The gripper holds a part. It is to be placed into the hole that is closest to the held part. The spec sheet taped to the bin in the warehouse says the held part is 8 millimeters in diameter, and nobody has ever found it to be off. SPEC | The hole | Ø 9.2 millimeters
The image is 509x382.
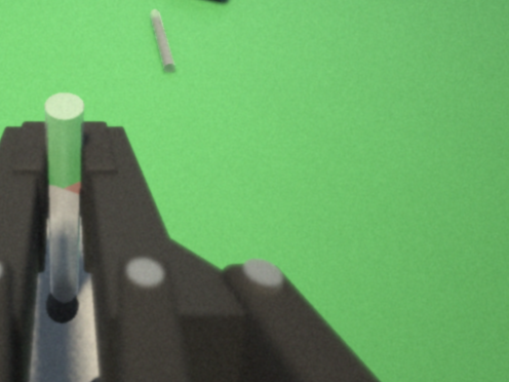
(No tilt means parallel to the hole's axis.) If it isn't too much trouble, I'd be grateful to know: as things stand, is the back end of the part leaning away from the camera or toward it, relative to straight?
Away

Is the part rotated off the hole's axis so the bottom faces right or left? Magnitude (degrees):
left, 1.2 deg

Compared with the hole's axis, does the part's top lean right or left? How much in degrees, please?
right, 1.2 deg

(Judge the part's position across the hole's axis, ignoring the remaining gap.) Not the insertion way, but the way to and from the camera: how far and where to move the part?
4.0 mm closer to the camera

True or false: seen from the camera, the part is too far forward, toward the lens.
False

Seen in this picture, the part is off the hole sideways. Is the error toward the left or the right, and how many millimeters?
Toward the right, 0.8 mm

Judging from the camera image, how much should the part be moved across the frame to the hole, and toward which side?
0.8 mm toward the left
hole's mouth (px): (62, 304)
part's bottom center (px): (64, 289)
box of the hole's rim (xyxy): [45, 287, 78, 322]
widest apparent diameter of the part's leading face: 26 px
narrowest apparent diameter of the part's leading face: 25 px
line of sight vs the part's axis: 27.0 deg
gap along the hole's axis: 0.3 mm
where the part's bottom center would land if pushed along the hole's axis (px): (64, 289)
